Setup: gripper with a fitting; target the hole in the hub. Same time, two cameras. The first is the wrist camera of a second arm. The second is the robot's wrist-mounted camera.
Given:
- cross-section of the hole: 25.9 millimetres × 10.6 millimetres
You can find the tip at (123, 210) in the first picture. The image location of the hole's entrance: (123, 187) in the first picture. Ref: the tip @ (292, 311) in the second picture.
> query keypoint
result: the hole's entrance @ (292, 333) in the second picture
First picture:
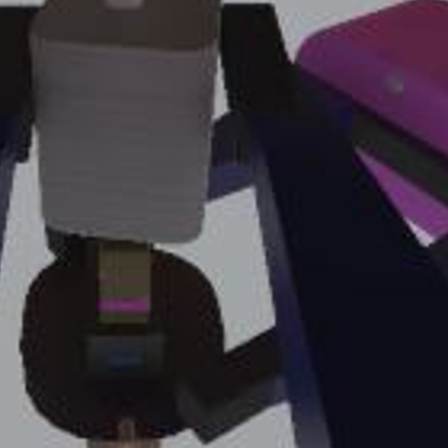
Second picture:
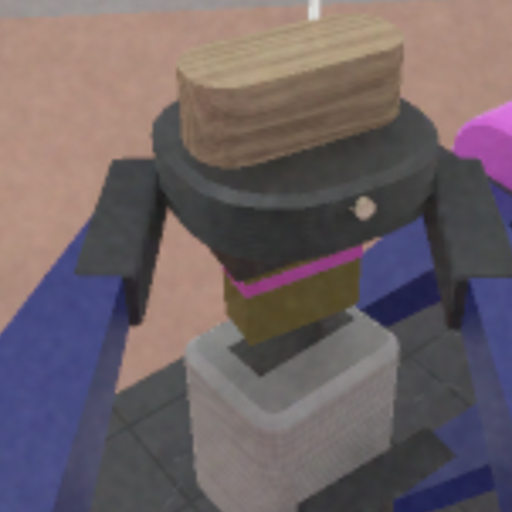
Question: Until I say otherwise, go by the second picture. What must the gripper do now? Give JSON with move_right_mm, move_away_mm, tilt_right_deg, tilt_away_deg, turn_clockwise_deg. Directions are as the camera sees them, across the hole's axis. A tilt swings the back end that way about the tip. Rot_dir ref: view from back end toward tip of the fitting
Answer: {"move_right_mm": 0.1, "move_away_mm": 0.1, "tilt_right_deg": 0, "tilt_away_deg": 0, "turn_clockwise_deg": -11}

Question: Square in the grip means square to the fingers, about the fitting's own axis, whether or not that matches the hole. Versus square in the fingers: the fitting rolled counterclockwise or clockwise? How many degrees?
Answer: counterclockwise, 30°

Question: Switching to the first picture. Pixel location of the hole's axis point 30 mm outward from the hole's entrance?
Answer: (122, 295)

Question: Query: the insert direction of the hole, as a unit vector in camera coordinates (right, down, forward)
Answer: [-0.01, -0.87, -0.50]

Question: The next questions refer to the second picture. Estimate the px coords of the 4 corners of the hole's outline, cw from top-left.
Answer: (226, 348), (321, 293), (356, 318), (260, 377)

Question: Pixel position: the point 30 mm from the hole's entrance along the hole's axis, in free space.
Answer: (292, 212)

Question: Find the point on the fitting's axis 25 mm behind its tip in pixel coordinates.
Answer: (292, 208)

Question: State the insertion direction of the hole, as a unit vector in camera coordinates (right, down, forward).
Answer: [0.04, 0.82, 0.57]

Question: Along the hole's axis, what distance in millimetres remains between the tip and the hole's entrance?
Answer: 5.9 mm

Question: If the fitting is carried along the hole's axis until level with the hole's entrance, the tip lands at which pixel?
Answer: (292, 333)

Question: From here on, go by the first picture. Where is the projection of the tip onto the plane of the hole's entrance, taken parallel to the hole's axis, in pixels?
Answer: (123, 187)

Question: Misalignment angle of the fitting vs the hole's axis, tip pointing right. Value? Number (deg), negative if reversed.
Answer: 0
